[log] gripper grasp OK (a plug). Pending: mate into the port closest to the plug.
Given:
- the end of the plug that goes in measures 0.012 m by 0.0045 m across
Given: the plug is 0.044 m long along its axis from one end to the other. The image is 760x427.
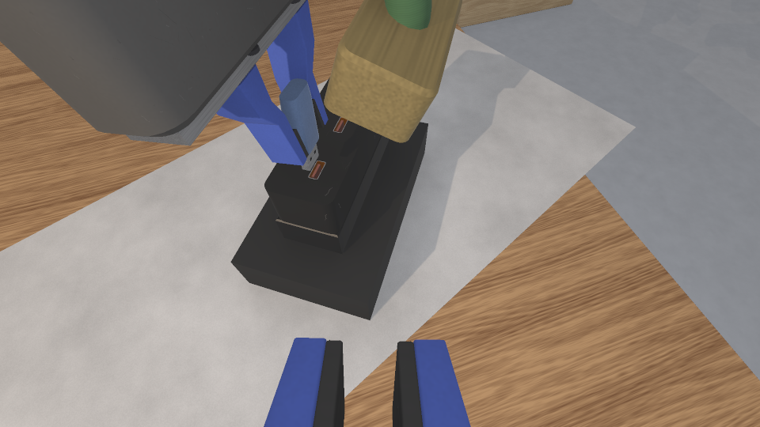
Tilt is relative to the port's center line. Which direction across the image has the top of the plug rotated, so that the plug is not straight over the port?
Right
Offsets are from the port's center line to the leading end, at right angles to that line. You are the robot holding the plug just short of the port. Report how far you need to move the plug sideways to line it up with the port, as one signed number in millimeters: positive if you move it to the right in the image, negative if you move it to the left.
+2 mm
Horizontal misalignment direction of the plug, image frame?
left
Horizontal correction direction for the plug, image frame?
right
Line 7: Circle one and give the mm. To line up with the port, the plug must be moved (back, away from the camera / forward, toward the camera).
Back, away from the camera, 4 mm
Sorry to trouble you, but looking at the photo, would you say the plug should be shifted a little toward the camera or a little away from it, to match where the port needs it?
away
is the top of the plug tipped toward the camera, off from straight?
no
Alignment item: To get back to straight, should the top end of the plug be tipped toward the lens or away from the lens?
The top end should be tipped 3° toward the lens.
